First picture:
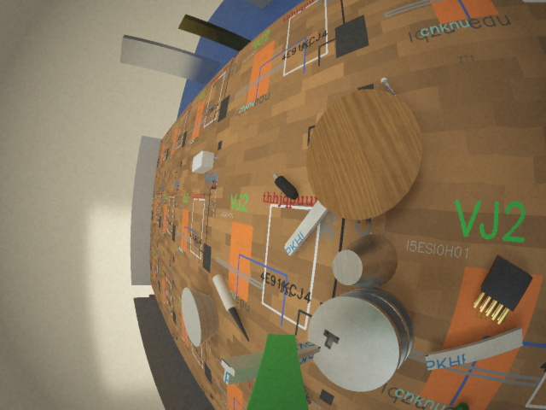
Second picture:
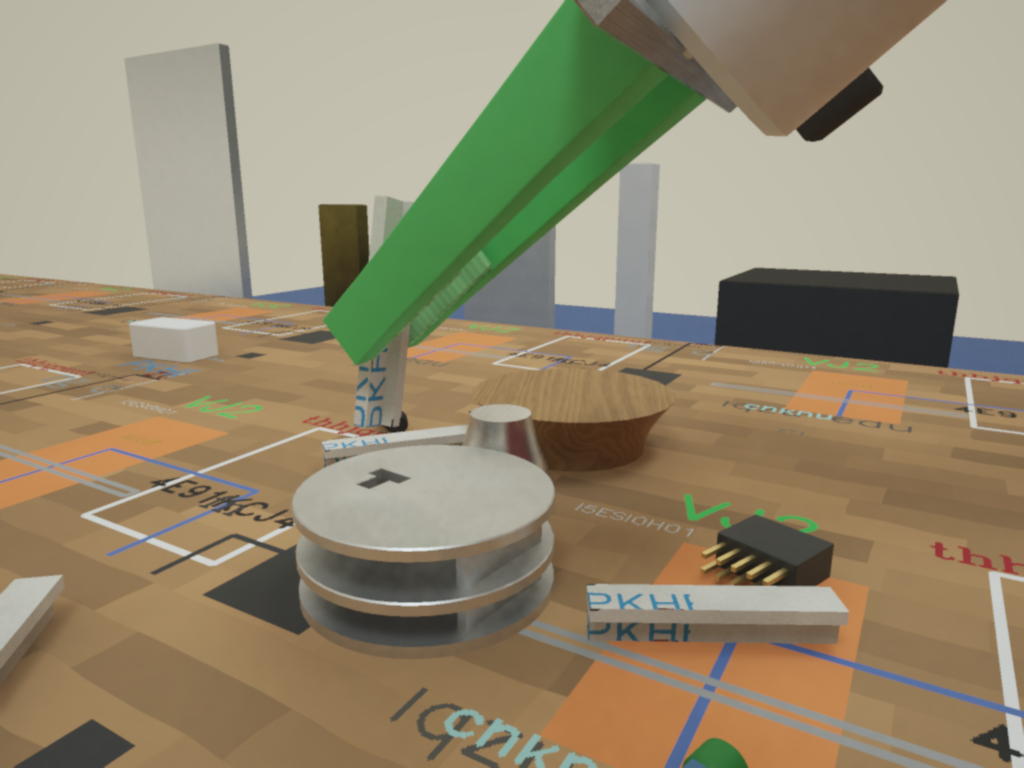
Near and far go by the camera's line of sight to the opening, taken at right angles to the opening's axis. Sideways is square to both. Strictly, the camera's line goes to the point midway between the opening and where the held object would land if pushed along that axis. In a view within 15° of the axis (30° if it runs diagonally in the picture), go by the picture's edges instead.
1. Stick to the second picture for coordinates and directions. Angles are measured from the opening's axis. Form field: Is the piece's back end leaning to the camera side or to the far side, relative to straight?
The back end leans 7° to the far side.
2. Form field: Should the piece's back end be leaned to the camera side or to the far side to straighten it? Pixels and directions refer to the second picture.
The back end should be leaned 7° to the camera side.
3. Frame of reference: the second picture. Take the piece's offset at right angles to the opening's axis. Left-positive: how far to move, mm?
-1.5 mm
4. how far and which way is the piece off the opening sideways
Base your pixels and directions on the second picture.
1.5 mm left
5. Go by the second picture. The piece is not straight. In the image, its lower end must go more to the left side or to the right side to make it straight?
right
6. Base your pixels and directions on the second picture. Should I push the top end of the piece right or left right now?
Left
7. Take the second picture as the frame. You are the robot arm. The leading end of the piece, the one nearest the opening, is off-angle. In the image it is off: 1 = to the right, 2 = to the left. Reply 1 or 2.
2
